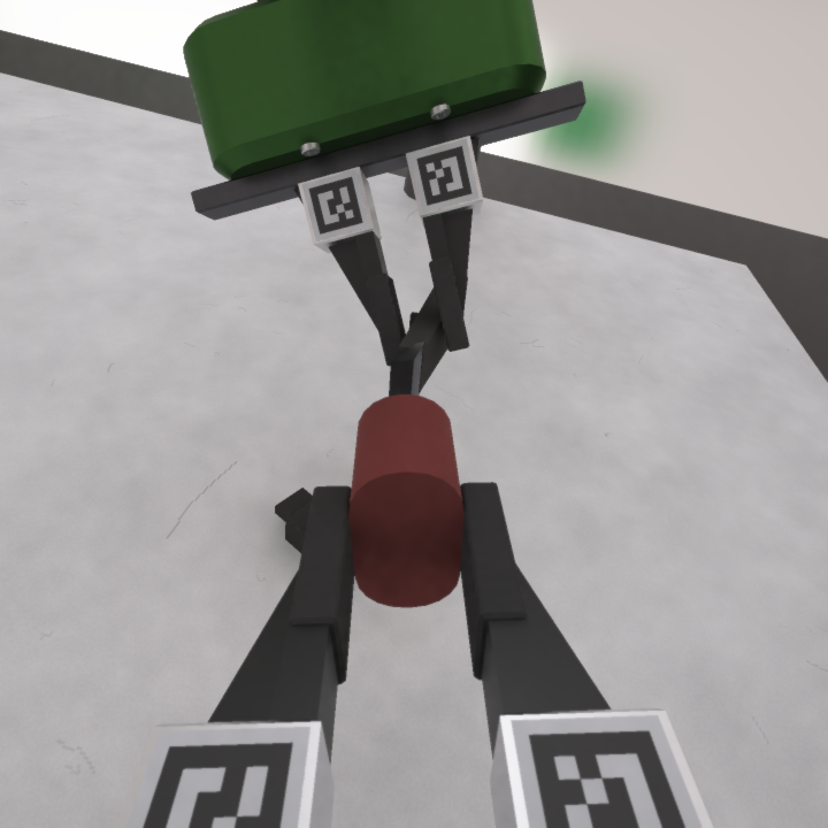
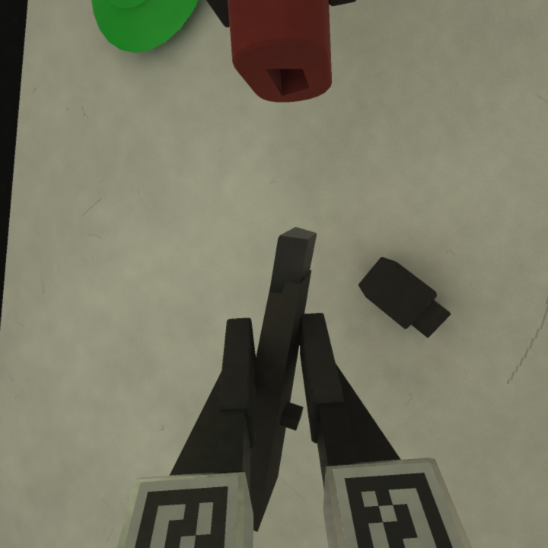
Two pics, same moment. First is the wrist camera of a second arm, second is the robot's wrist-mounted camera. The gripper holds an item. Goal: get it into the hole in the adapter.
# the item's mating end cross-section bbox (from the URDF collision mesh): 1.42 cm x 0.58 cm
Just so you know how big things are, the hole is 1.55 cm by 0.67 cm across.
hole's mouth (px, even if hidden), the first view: (403, 468)
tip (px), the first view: (400, 384)
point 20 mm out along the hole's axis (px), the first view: (402, 410)
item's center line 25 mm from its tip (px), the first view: (422, 349)
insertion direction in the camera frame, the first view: [0.03, 0.56, -0.83]
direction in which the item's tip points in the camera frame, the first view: [-0.22, 0.45, -0.87]
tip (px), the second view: (300, 233)
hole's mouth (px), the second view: (290, 81)
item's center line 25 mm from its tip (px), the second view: (281, 334)
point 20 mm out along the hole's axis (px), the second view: (295, 180)
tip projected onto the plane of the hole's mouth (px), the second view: (291, 81)
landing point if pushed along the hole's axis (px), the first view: (401, 468)

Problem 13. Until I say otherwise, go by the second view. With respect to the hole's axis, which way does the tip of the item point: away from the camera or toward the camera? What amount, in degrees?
toward, 9°

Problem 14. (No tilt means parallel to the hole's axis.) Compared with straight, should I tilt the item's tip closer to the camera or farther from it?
Farther from the camera.

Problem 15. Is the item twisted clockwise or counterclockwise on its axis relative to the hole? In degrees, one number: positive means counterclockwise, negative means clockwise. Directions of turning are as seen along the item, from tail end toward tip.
+4

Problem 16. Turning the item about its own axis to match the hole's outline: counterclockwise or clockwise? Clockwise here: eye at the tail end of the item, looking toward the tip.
clockwise

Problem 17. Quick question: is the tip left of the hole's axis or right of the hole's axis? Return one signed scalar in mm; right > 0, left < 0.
+0.3

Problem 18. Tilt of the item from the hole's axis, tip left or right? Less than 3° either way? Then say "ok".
right
